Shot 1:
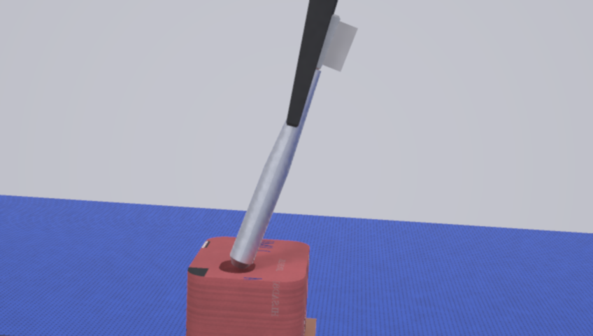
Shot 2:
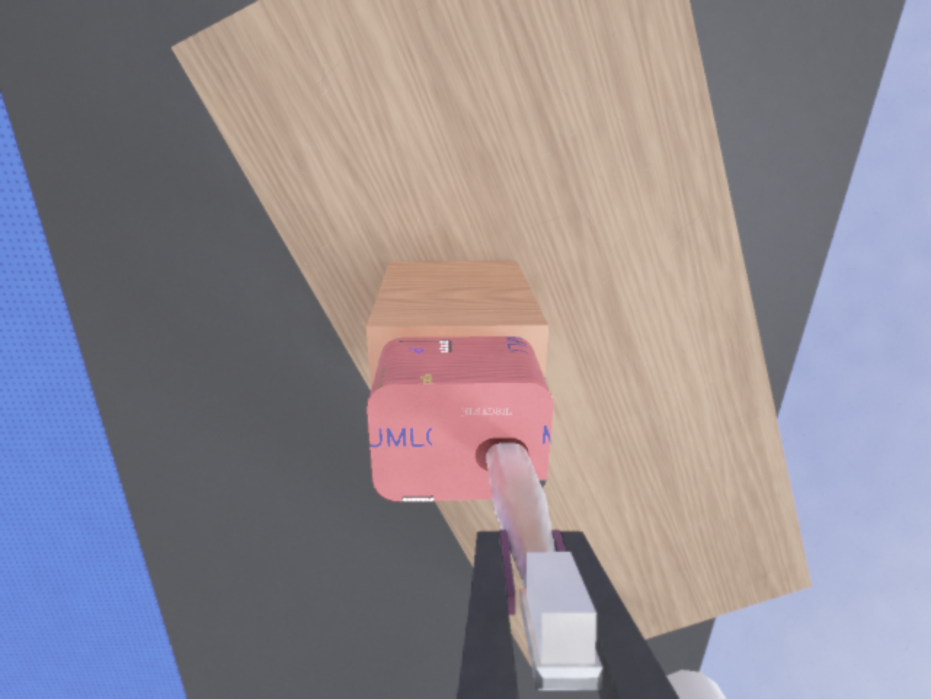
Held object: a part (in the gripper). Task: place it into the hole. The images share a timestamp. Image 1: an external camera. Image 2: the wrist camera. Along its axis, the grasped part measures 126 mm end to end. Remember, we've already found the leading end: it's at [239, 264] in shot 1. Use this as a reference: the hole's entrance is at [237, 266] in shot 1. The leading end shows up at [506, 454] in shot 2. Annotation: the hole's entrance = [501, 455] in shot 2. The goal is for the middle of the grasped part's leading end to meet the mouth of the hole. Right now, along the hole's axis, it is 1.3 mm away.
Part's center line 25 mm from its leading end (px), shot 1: [257, 217]
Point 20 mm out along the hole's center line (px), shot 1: [238, 225]
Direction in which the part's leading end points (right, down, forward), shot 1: [-0.36, 0.92, 0.15]
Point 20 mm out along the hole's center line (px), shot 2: [507, 487]
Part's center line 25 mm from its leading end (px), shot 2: [512, 476]
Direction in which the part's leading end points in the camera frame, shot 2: [-0.01, -0.10, 0.99]
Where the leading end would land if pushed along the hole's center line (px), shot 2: [505, 453]
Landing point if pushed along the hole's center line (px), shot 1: [238, 267]

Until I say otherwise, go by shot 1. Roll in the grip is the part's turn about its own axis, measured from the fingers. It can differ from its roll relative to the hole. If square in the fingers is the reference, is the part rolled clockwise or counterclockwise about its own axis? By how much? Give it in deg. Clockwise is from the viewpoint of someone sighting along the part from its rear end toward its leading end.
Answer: 0 deg

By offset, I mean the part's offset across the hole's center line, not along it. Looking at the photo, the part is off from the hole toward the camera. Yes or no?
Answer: Yes

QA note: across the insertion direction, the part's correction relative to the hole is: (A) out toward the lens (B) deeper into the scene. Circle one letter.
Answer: B

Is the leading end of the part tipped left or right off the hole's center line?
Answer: Left
